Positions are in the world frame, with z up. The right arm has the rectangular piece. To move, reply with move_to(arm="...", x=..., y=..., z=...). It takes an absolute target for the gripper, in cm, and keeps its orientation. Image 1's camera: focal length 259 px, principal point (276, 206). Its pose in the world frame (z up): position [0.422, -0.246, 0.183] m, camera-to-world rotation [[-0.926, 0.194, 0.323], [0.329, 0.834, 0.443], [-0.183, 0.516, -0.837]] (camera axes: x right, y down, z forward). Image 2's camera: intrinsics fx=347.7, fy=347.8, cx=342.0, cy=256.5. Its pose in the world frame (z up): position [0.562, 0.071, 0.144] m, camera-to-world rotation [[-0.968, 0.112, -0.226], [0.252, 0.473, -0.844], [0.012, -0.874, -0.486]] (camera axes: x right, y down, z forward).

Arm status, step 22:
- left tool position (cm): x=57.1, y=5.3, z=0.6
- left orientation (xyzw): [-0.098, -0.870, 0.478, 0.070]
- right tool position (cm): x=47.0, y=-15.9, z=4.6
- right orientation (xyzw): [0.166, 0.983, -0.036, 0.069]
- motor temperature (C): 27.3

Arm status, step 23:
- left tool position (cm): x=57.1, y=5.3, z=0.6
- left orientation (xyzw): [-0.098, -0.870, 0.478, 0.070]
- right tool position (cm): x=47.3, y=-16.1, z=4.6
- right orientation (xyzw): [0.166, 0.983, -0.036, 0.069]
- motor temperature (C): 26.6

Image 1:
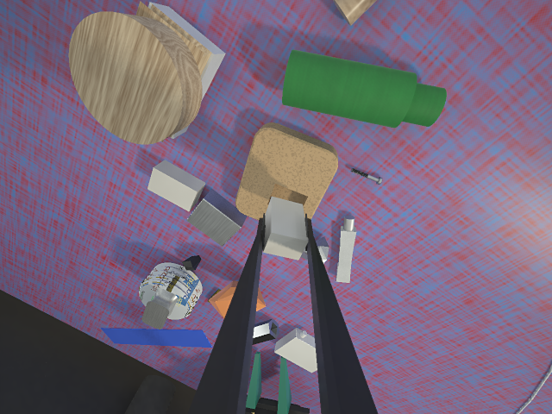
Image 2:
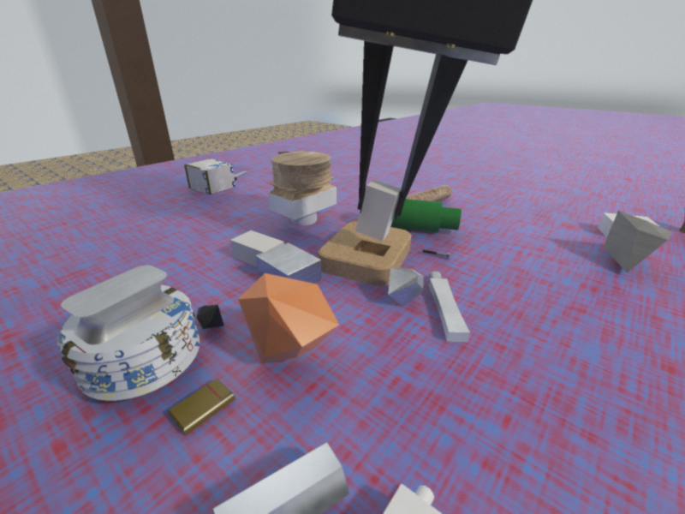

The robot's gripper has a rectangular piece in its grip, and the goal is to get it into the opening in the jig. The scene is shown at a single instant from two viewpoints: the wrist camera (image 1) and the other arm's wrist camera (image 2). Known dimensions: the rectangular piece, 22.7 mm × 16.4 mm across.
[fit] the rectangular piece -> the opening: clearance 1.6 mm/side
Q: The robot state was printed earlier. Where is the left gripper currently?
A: x=57.1, y=5.3, z=0.6

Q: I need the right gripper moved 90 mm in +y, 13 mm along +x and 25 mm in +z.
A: move_to(arm="right", x=48.6, y=-7.1, z=7.1)

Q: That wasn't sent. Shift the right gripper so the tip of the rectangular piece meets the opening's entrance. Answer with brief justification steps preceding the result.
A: Now at x=47.3, y=-16.1, z=4.6
Move by x=0.0, y=0.1, z=-1.4
x: 47.3 + 0.0 = 47.3
y: -16.1 + 0.1 = -16.0
z: 4.6 - 1.4 = 3.2
Answer: move_to(arm="right", x=47.3, y=-16.0, z=3.2)
